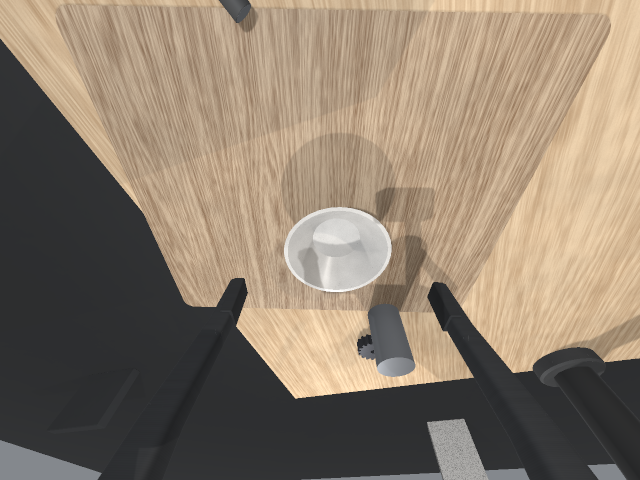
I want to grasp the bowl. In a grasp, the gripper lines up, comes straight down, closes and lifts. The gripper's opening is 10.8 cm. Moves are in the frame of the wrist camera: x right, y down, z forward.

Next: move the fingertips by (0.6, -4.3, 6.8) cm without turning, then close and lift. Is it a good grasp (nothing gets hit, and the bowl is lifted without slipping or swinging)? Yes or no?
No

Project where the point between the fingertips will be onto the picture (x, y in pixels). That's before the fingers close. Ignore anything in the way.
(339, 222)

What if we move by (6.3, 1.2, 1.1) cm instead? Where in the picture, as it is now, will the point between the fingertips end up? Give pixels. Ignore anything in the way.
(435, 303)

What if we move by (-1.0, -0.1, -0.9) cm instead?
(320, 288)

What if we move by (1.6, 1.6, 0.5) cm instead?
(363, 311)

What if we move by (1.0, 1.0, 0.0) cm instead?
(354, 305)

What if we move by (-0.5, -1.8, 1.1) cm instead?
(328, 255)

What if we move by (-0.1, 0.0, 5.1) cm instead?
(331, 274)

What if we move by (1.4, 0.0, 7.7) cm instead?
(346, 270)

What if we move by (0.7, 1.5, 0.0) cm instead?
(350, 312)
